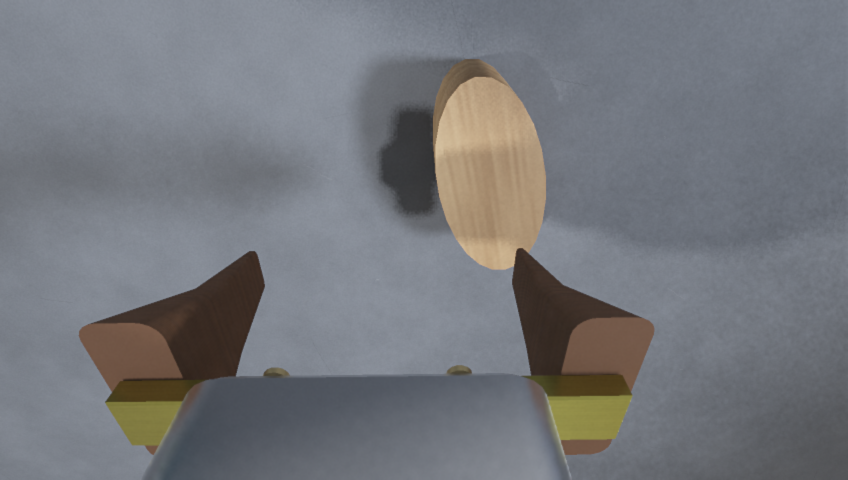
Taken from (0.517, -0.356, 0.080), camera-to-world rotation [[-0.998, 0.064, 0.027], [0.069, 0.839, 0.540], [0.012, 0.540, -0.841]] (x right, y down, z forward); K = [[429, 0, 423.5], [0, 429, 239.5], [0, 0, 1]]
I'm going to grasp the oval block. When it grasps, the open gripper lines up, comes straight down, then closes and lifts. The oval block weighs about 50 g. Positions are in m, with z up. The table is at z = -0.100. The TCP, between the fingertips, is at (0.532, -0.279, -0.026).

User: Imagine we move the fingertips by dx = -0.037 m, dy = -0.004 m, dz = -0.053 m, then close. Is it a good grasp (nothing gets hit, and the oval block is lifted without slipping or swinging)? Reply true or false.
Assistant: true

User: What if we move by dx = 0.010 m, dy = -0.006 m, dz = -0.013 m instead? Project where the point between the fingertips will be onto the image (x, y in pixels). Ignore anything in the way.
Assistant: (356, 228)

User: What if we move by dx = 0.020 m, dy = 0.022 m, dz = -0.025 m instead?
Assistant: (346, 278)

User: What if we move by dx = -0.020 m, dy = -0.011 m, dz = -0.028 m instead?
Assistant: (445, 189)

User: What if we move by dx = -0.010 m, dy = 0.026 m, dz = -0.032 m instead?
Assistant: (424, 271)

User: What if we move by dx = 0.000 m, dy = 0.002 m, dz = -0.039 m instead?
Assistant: (394, 210)

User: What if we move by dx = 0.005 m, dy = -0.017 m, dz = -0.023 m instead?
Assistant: (371, 185)
